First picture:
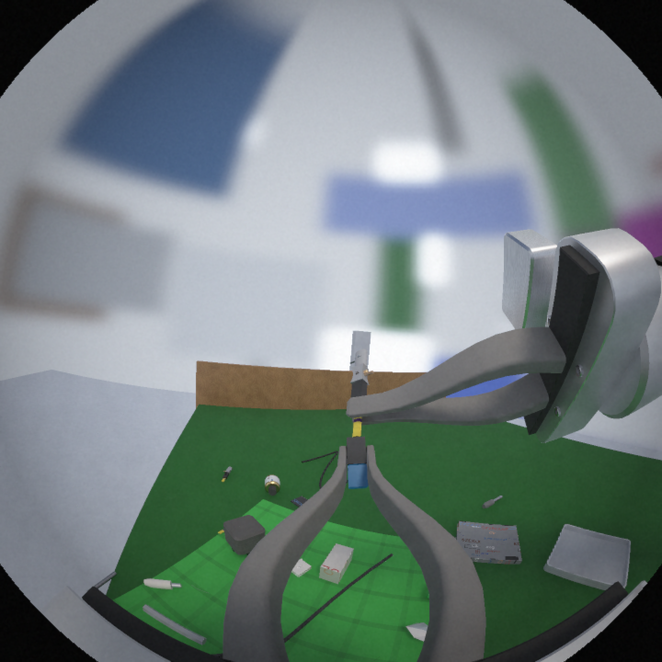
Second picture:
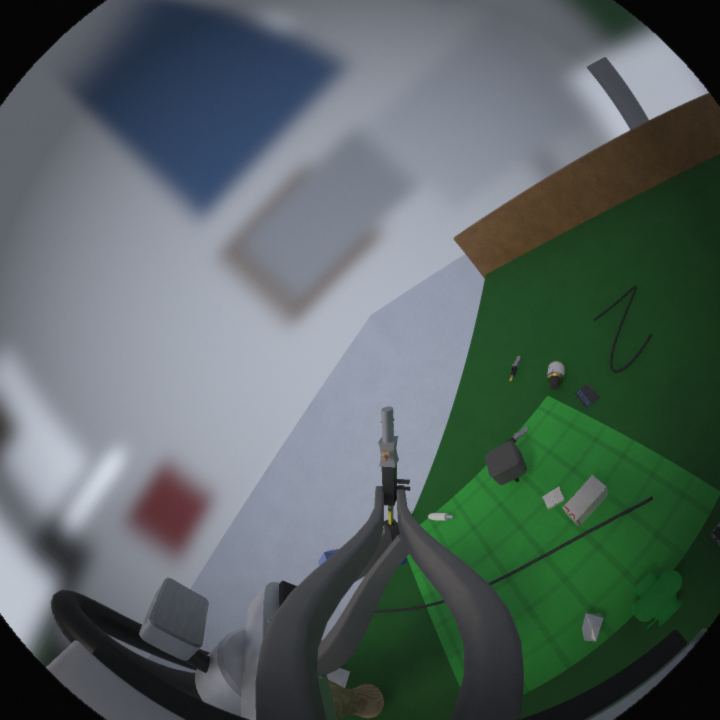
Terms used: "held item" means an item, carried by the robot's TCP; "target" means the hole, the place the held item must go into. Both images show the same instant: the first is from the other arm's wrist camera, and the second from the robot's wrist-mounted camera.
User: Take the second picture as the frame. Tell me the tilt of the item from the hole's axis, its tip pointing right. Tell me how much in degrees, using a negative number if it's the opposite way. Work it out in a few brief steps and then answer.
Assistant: Tip at (390, 522)
50 mm back along its center line: (387, 417)
If it were straight, that would be at (368, 417)
The difference has a component of 17.8 px right
At about 2.54 px/mm, that's 17.8 / 2.54 = 7.0 mm
Its back end leans asin(7.0 / 50) = 8° that way, so its tip points left
So: -8
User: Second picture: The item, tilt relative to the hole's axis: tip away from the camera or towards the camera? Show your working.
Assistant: If it were straight, the item would be seen about 57° from end-on
It's seen about 52° from end-on
Its back end leans 57 - 52 = 5° towards the camera, so its tip points away from the camera
So: away
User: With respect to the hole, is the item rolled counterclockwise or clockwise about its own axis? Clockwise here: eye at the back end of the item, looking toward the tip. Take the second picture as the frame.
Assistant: clockwise
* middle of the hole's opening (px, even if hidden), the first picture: (355, 438)
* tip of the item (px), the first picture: (355, 436)
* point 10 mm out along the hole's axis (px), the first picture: (354, 418)
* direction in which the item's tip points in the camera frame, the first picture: [-0.12, 0.68, -0.72]
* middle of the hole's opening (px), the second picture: (391, 523)
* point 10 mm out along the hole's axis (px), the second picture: (387, 505)
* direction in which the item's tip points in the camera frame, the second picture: [0.06, 1.00, 0.06]
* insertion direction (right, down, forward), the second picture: [0.20, 0.98, -0.03]
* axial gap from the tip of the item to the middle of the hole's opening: 0.8 mm
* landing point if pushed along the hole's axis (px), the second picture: (391, 523)
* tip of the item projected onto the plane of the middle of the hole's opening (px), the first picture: (355, 438)
